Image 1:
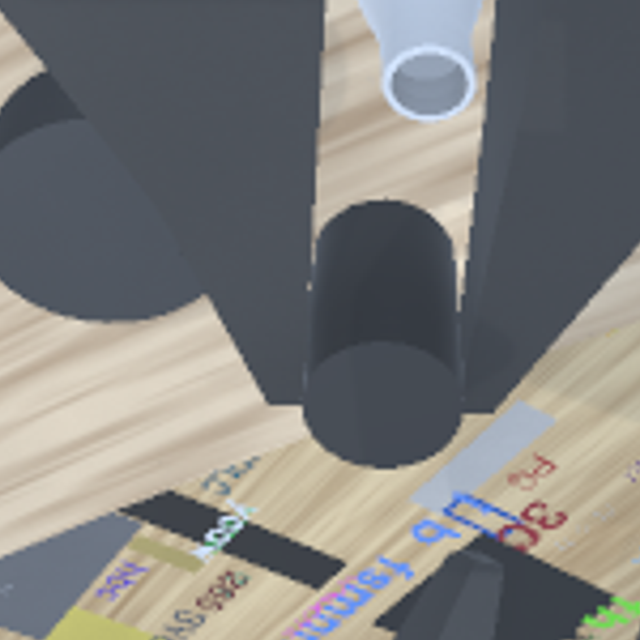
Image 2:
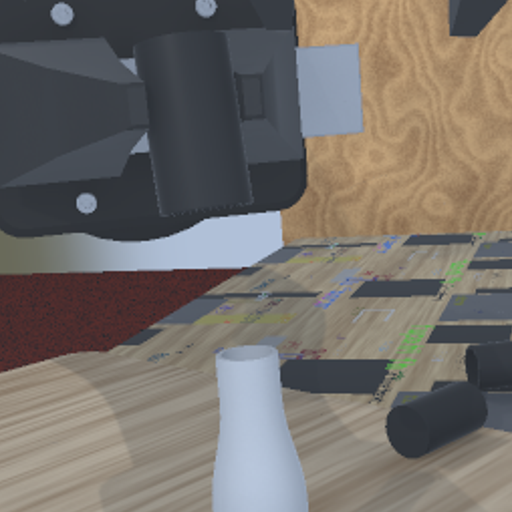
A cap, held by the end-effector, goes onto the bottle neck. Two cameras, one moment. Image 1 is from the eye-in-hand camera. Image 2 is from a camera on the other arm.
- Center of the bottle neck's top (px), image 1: (429, 85)
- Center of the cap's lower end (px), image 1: (384, 258)
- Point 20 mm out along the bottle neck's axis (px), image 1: (437, 170)
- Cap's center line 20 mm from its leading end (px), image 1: (383, 351)
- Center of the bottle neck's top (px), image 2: (246, 352)
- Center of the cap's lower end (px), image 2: (207, 209)
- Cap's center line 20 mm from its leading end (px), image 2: (189, 100)
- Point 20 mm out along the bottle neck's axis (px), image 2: (237, 254)
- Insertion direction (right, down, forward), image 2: [0.08, 0.97, 0.25]
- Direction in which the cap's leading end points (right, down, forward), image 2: [0.15, 0.98, 0.12]
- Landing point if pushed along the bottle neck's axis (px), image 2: (222, 365)
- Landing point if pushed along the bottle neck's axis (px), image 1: (378, 122)

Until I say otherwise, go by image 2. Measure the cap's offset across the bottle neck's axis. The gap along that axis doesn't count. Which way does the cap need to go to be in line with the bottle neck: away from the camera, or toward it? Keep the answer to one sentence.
It needs to go away from the camera.

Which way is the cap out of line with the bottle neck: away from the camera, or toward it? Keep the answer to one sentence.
It is out of line toward the camera.

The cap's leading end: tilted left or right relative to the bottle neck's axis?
Right

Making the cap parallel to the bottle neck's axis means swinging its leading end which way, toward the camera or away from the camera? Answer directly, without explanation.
Away

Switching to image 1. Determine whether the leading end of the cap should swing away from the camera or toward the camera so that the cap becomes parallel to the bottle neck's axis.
Toward
